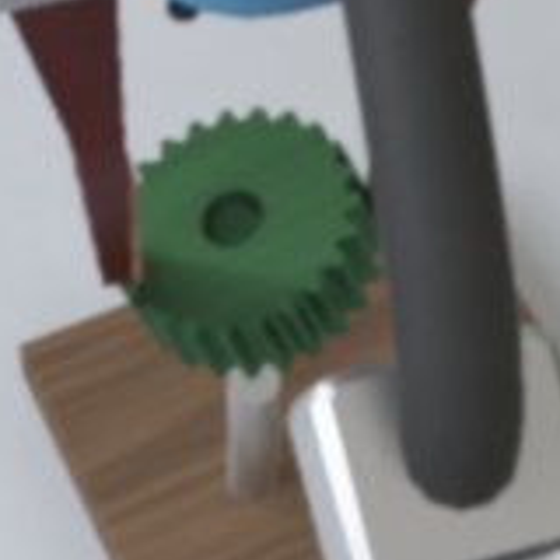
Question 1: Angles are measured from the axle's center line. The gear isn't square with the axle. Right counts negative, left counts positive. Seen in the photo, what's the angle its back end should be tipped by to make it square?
-18°
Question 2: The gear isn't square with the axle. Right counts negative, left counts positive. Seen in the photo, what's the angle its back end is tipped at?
18°
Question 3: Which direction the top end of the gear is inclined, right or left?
It is inclined to the left.
